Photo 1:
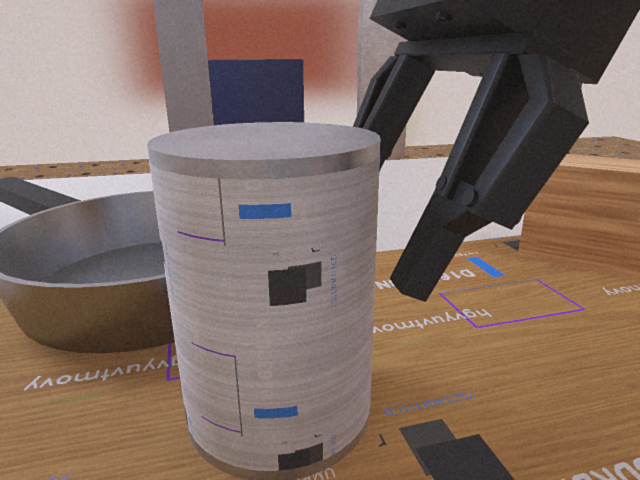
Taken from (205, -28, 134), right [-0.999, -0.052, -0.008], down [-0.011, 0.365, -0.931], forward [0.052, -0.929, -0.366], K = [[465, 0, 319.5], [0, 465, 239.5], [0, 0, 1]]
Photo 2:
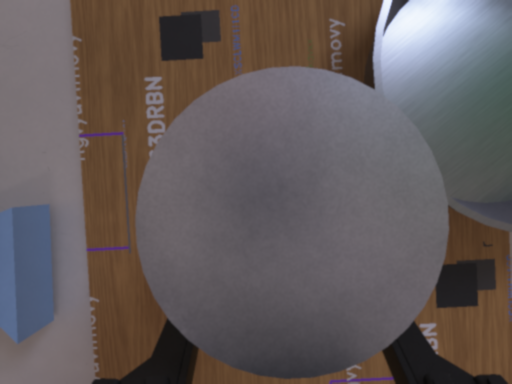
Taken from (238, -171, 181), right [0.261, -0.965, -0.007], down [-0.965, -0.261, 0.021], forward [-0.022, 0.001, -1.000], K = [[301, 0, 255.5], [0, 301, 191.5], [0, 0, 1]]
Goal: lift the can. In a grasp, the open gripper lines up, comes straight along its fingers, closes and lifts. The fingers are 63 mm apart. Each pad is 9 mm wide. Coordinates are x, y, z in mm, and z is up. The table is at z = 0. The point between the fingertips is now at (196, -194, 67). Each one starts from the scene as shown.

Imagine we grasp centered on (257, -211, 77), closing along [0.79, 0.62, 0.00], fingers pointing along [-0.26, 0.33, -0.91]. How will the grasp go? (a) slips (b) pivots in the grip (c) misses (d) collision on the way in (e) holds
a

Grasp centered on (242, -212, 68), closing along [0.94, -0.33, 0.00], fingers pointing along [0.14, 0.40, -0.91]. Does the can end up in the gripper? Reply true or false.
false
